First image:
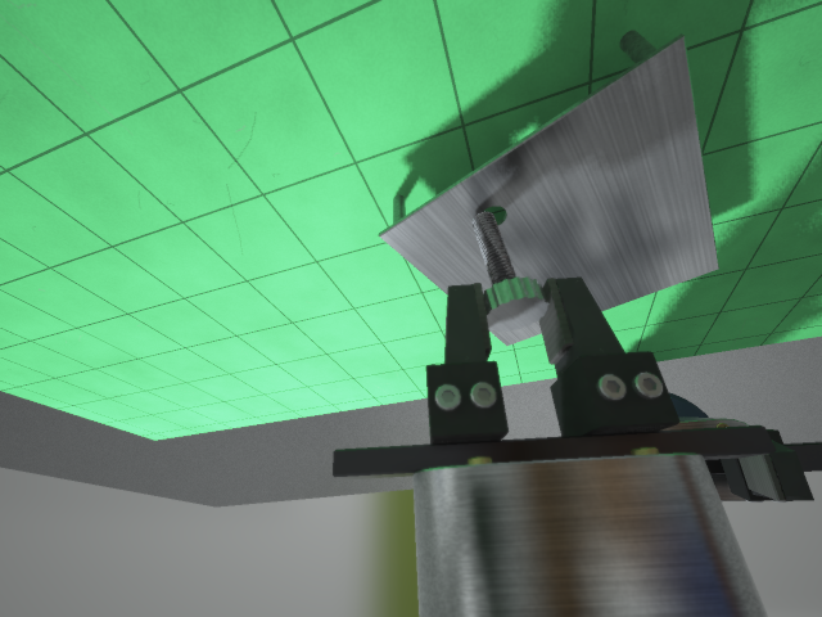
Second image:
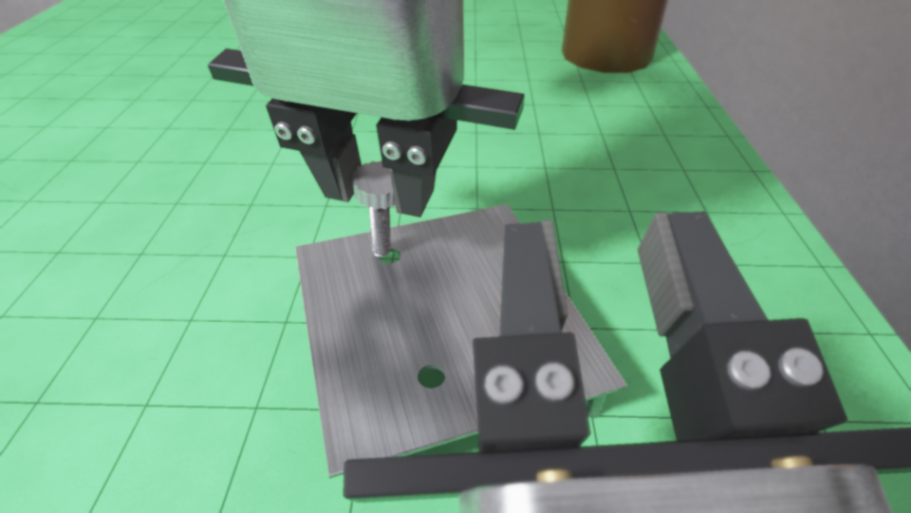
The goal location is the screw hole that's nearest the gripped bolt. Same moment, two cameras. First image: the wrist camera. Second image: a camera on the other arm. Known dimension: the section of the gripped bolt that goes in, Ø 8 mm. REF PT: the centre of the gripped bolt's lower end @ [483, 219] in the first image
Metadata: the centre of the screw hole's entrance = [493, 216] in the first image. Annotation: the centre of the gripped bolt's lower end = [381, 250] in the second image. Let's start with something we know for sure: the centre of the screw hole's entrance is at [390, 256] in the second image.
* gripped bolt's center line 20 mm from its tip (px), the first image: [498, 264]
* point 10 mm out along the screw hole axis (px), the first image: [498, 236]
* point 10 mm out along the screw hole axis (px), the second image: [387, 237]
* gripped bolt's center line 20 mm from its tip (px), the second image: [380, 215]
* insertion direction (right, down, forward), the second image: [0.00, 0.74, 0.68]
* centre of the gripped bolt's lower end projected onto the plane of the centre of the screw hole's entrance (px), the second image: [381, 253]
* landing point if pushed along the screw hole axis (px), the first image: [482, 216]
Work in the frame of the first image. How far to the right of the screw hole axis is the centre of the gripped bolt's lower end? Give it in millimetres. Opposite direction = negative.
-4
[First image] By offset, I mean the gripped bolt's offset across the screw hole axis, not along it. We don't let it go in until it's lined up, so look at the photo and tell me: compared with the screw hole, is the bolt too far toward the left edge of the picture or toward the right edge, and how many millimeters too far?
Toward the left edge, 4 mm
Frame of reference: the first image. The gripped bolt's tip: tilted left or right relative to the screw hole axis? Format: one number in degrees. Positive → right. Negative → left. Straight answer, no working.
-4.8
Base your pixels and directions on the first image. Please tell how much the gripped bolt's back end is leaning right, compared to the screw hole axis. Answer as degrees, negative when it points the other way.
4.8
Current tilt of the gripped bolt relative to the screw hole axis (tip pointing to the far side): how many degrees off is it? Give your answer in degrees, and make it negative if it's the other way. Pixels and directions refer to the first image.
-6.2
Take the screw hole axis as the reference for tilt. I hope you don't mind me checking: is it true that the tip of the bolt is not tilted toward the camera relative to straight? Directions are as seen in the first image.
No
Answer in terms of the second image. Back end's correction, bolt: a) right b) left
b
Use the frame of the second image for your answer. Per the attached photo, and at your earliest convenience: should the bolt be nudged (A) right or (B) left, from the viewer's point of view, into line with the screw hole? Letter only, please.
A
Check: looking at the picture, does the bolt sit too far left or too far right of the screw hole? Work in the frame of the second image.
Too far left
